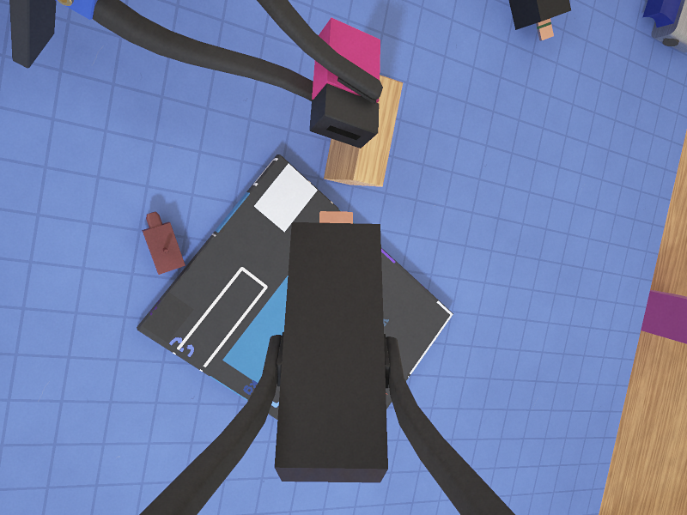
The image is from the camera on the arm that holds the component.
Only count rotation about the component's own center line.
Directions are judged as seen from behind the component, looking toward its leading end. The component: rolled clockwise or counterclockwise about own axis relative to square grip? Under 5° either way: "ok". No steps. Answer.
ok
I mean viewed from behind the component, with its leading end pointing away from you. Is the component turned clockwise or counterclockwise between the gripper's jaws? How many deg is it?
0°
